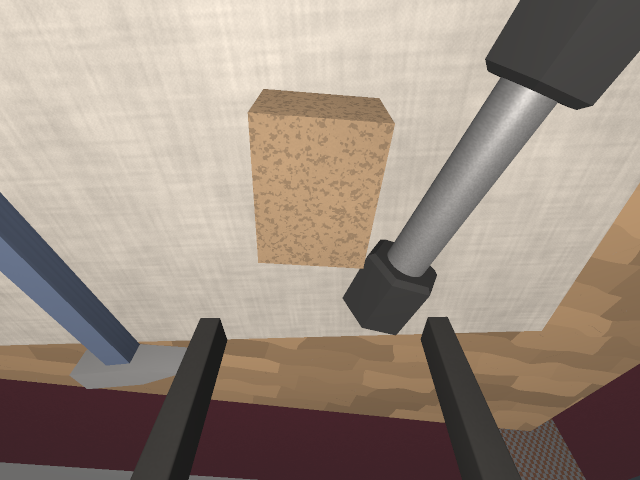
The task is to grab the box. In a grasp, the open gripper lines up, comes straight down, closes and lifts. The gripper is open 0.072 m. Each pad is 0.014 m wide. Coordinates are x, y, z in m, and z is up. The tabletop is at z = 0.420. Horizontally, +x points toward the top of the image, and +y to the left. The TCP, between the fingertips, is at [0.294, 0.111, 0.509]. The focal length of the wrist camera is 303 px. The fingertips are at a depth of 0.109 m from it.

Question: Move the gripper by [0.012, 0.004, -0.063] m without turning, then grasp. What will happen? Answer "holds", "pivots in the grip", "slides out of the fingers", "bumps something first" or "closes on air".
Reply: holds

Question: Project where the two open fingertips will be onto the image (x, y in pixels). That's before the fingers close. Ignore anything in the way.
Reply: [242, 207] and [386, 206]

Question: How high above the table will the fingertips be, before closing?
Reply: 0.026 m
